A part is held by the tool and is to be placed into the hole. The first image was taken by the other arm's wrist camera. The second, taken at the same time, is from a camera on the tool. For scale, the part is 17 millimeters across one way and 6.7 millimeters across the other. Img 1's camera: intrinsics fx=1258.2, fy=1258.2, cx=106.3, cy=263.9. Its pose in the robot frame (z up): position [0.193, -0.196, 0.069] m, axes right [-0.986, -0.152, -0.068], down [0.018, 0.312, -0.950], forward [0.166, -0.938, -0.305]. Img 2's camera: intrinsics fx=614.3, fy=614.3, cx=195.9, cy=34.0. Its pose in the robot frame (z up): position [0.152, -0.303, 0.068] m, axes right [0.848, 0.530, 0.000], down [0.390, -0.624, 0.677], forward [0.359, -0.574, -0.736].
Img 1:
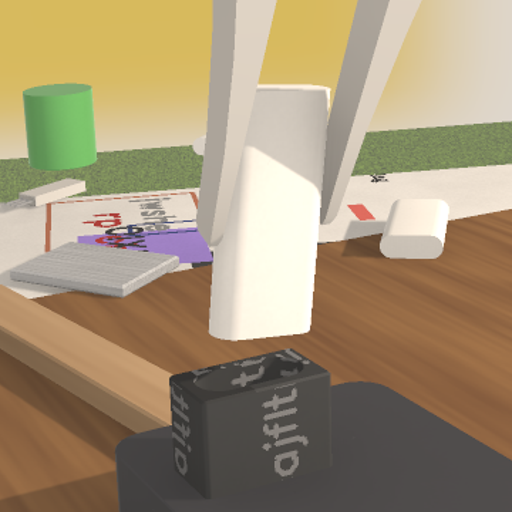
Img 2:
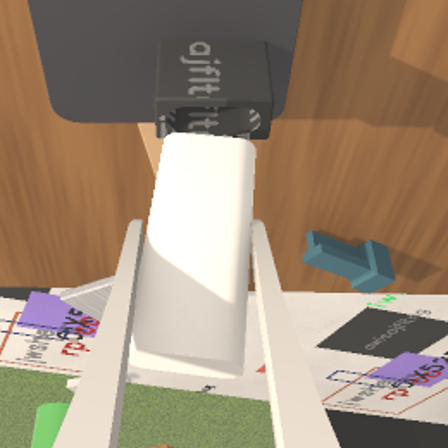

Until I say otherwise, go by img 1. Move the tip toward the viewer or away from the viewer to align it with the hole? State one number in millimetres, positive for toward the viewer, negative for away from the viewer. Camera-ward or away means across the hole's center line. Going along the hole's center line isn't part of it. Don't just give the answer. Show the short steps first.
Img 1: tip at (259,330), hole at (249,373)
Img 2: tip at (209,146), hole at (213,120)
Let g be the gap along the axis, d the offset away from img 1's camera, and s the offset to the right in img 1
s ≈ 1.9 mm
In img 1 it looks 6.6 mm out along the axis: 0.92 g + 0.39 d = 6.6
In img 2 it looks -0.9 mm across the axis (right is positive): -0.51 d - 0.86 s = -0.9
Solving: g = 7.8 mm, d = -1.4 mm
=> -1.4
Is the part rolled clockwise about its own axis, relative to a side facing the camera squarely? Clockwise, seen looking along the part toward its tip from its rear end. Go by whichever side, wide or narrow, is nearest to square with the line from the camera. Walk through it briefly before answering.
Across its tip, its midline runs from (211,335) to (305,325)
Square to the camera, that would run from (205,326) to (314,334)
So it's rolled about 31° anticlockwise
=> no
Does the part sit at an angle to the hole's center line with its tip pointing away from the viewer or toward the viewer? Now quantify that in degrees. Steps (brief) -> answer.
Tip at (259,330)
30 mm back along its center line: (273,138)
If it were straight, that would be at (253,140)
The difference has a component of 2.4 px away from the viewer
At about 1.47 px/mm, that's 2.4 / 1.47 = 1.6 mm
Its rear end leans asin(1.6 / 30) = 3° that way, so its tip points toward the viewer
=> 3 degrees toward
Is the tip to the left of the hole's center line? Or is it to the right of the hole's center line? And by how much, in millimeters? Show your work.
Tip at (259,330), hole at (249,373)
Gap along the axis ≈ 7.8 mm
Pushed straight in, it lands at (261,376)
Its miss has a component of 11.8 px to the right
Scale that way ≈ 6.4 px/mm
Offset = 11.8 / 6.4 = 1.8 mm
=> 1.8 mm right
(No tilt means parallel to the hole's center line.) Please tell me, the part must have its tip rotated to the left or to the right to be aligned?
To the right.
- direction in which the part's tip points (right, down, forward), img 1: [-0.04, 0.96, 0.26]
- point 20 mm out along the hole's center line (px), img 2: (215,212)
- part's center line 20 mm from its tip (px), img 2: (197,247)
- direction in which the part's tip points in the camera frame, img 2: [0.11, -0.67, 0.73]
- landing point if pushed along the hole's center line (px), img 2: (208,113)
